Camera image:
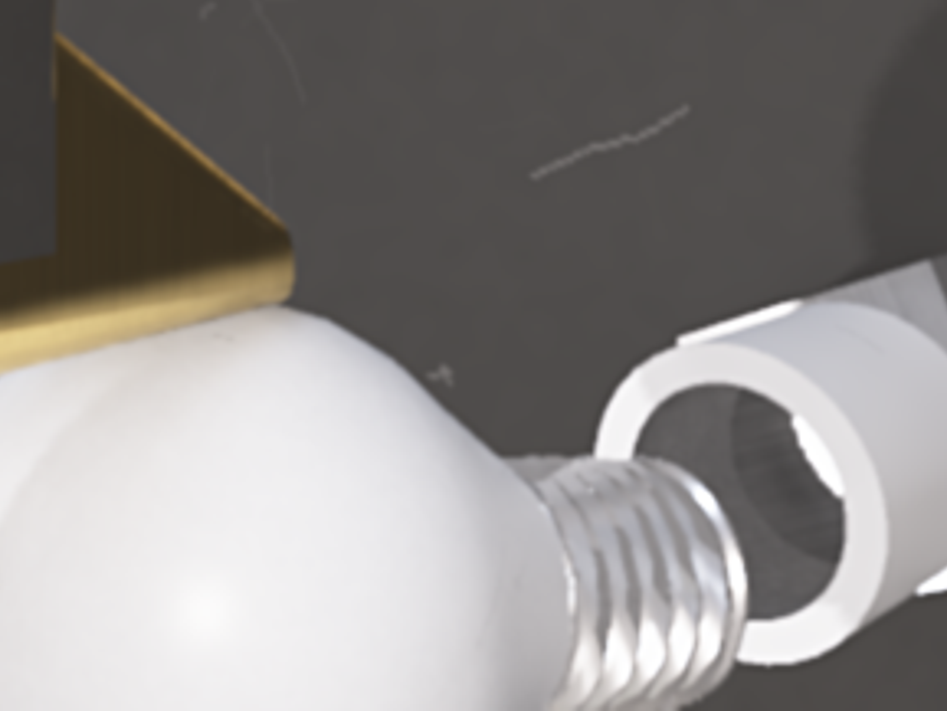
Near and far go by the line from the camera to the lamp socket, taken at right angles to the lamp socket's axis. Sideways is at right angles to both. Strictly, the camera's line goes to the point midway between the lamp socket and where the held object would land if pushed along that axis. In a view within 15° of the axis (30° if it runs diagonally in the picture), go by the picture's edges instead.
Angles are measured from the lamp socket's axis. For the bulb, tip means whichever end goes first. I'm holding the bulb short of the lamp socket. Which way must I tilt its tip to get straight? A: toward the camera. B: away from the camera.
B
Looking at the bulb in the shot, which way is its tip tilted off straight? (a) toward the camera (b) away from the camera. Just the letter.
a
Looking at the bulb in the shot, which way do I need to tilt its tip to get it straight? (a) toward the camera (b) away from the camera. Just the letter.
b
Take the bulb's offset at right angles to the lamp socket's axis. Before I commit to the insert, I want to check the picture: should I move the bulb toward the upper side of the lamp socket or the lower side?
Move it toward the upper side in the picture.
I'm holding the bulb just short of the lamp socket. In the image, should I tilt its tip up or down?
Up
